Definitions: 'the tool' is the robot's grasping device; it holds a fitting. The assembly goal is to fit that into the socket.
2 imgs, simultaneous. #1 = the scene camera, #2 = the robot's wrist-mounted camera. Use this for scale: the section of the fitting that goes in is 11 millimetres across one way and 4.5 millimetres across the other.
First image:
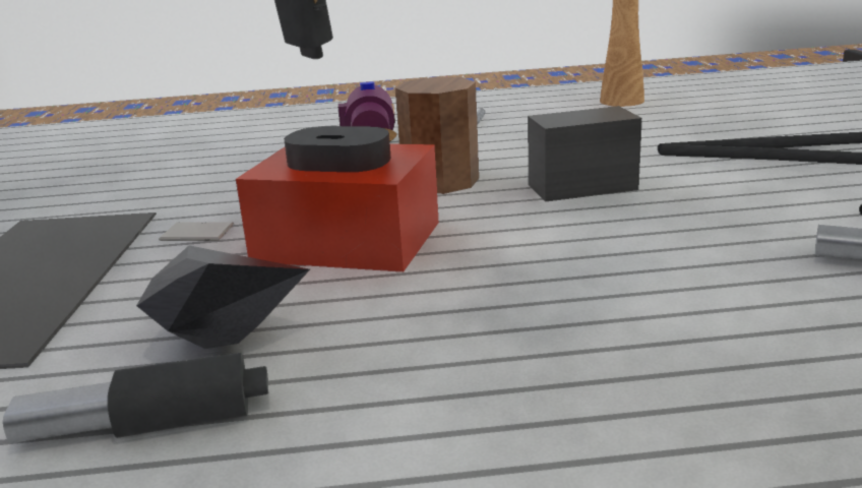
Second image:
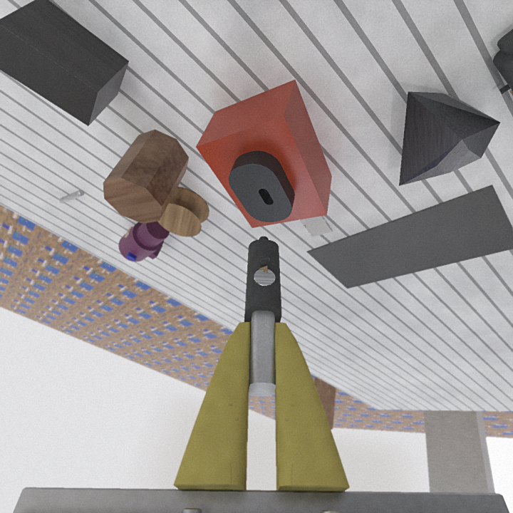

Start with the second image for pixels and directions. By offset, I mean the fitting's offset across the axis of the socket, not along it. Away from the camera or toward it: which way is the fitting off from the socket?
toward

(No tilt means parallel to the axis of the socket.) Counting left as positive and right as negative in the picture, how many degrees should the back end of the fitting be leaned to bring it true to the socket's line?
10°

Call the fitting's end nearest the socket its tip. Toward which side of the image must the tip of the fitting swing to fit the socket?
Right

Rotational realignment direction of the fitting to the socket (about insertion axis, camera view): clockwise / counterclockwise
counterclockwise

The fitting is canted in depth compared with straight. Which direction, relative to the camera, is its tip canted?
Away from the camera

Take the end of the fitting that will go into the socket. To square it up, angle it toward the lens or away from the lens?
Toward the lens

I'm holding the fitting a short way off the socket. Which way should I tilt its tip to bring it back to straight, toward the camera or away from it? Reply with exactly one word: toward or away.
toward

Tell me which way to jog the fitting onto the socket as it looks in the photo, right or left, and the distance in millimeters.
Left, 5 millimeters
